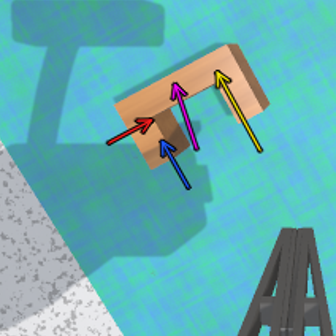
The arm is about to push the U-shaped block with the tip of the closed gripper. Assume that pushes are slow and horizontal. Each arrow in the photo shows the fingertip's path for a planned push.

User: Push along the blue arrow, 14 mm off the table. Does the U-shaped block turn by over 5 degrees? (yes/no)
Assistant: yes
